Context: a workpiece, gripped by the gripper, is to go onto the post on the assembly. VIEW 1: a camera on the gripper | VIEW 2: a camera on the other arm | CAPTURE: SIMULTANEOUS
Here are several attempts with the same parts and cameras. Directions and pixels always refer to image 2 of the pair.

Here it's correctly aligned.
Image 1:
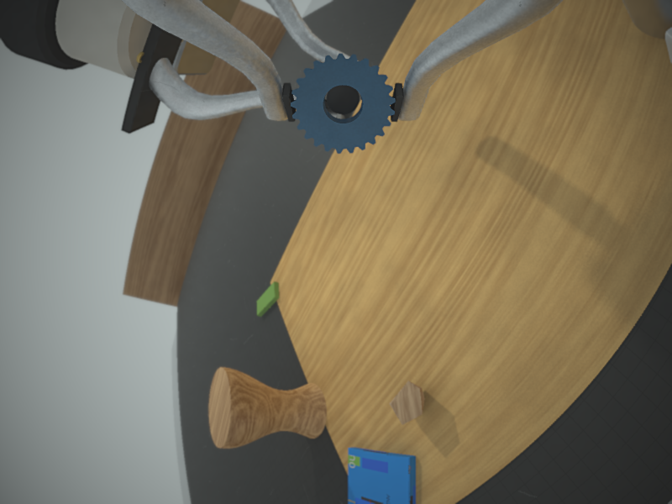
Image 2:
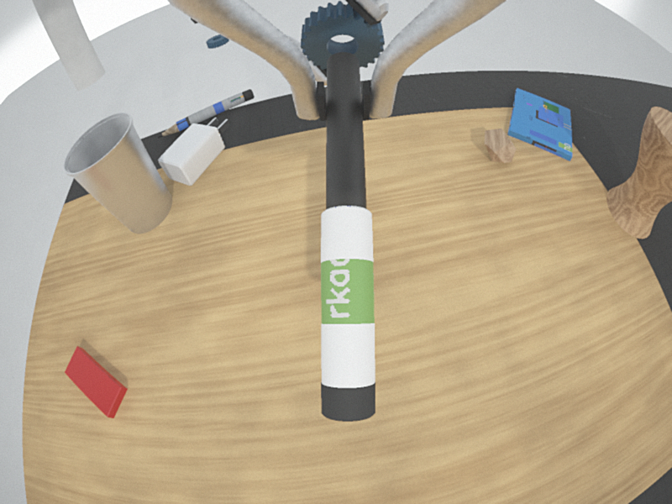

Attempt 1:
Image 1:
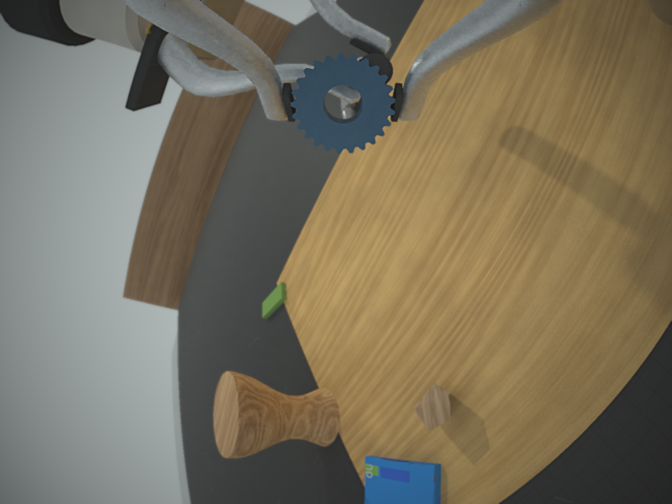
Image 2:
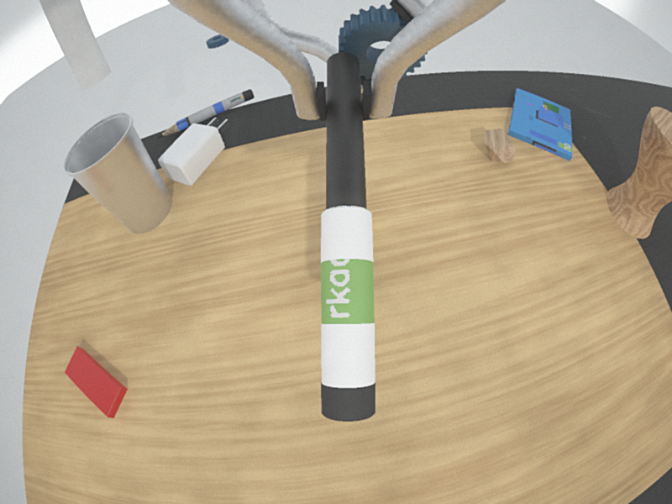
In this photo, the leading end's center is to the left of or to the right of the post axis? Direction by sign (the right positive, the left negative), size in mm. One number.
14
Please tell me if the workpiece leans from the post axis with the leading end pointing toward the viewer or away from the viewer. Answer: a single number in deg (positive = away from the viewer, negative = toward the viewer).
-1
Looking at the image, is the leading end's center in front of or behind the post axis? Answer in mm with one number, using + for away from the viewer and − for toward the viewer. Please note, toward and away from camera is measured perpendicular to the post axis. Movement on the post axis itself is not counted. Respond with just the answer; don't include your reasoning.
-3
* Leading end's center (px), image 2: (383, 53)

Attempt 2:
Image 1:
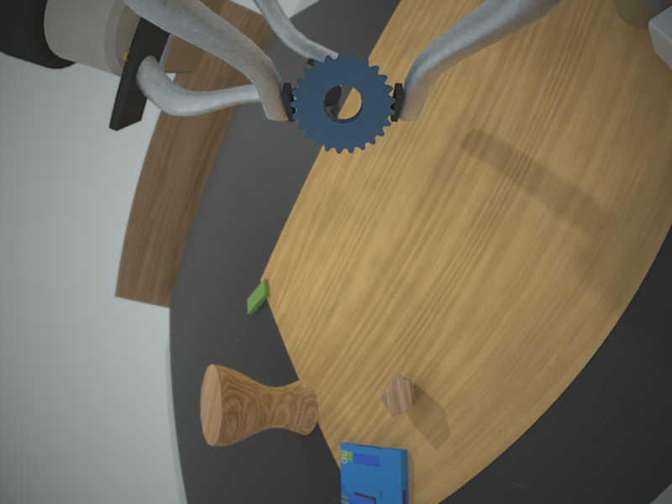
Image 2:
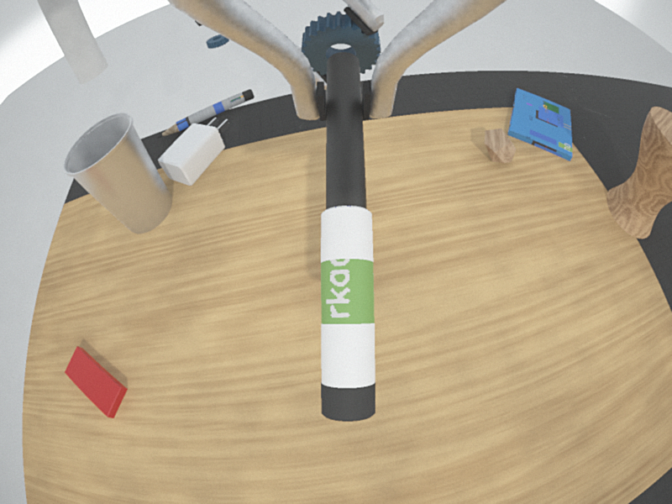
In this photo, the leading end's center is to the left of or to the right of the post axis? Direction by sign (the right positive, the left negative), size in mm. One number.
-1
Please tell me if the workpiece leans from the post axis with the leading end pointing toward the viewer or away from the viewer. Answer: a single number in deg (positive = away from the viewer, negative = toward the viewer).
2
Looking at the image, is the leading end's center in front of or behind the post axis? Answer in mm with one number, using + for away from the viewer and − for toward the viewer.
6
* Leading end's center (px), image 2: (340, 54)

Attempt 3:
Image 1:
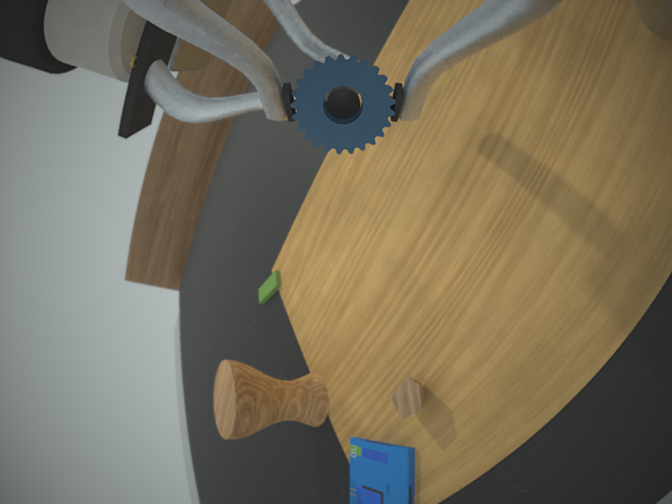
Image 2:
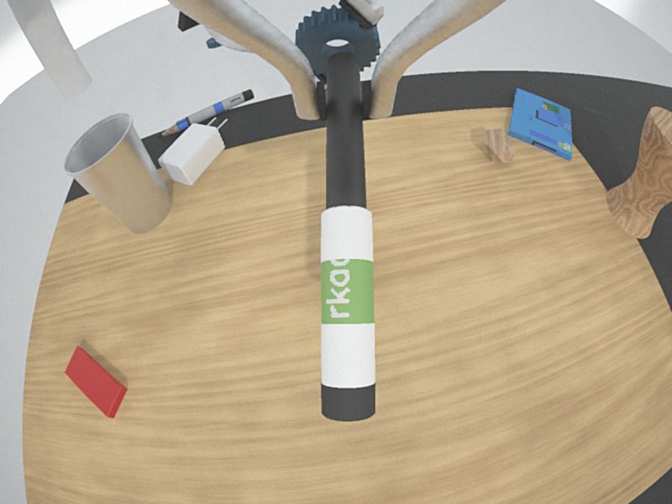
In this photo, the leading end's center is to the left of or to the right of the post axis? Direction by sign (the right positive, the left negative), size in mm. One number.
-2
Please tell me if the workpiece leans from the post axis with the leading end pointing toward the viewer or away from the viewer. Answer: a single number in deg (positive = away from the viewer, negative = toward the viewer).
1
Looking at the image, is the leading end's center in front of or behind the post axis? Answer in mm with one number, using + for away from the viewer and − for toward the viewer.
-1
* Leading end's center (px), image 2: (337, 51)

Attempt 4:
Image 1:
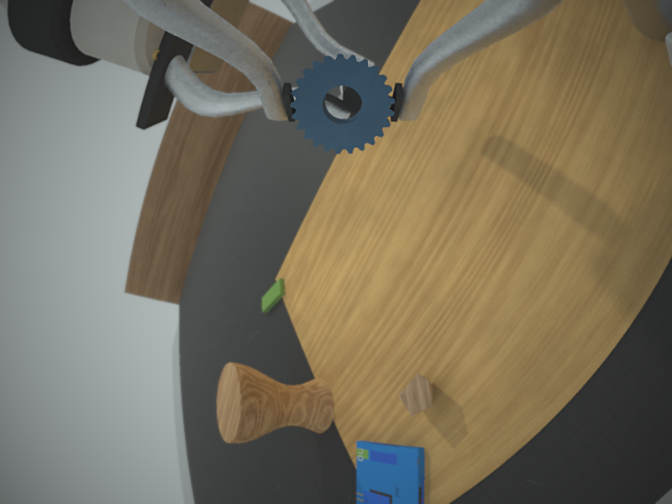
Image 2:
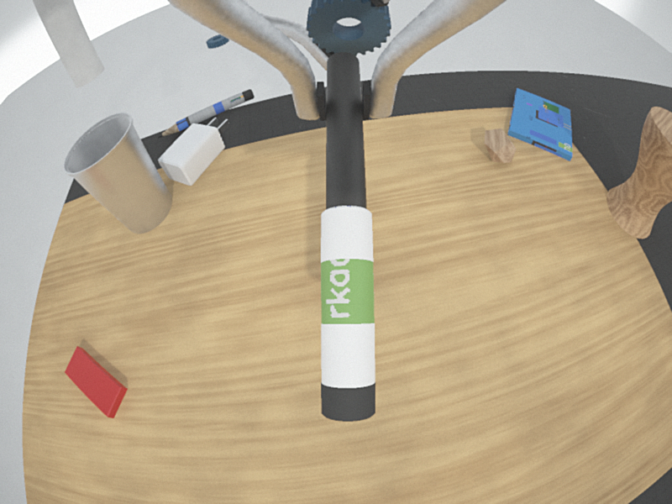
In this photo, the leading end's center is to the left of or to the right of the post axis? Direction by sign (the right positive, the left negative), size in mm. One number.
3
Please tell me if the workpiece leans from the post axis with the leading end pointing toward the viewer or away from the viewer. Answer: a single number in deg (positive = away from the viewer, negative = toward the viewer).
2
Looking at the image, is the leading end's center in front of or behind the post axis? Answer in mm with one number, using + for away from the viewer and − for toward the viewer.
-5
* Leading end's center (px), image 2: (348, 29)

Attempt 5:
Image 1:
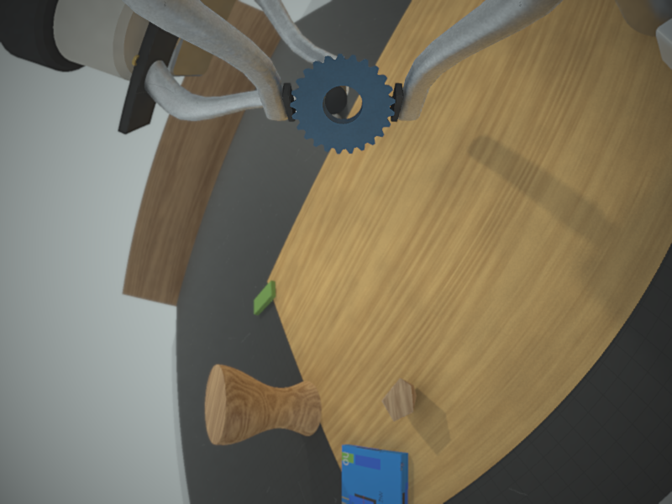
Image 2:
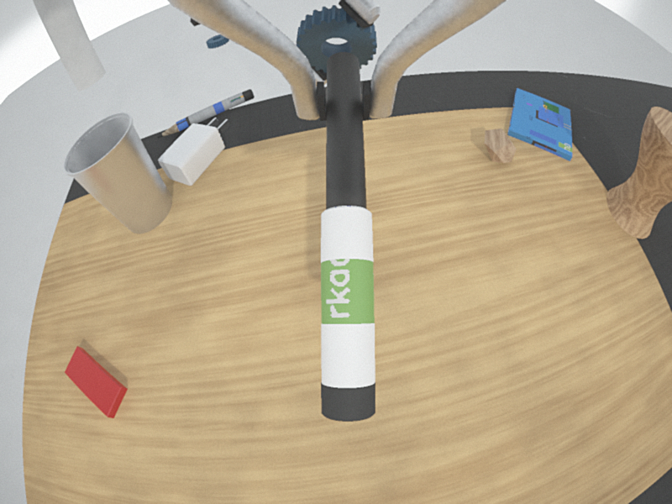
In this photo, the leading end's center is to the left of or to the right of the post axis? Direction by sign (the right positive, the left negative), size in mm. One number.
-2
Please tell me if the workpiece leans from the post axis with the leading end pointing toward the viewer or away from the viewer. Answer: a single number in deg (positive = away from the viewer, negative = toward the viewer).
1
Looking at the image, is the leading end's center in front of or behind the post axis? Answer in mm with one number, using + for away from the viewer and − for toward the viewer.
4
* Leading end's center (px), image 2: (336, 48)
